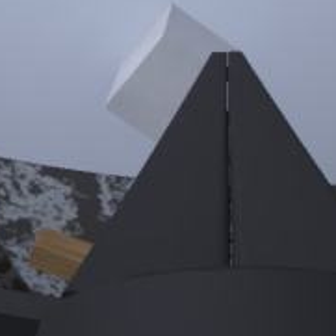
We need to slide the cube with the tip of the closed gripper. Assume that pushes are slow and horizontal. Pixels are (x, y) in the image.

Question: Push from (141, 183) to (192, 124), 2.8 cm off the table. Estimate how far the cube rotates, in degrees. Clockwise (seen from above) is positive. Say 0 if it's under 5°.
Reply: -21
